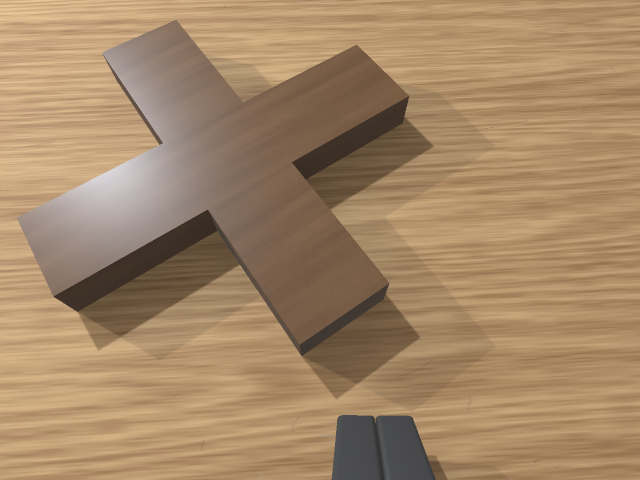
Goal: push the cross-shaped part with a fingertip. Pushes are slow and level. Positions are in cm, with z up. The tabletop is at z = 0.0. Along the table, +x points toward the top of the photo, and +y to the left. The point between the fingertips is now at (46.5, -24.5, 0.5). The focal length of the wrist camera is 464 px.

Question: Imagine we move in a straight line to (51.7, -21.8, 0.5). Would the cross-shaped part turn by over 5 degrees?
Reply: No.

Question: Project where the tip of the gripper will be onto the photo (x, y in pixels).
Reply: (275, 249)

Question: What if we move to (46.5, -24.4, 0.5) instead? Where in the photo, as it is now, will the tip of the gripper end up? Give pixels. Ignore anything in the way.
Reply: (368, 436)

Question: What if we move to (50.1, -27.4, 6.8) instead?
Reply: (578, 179)
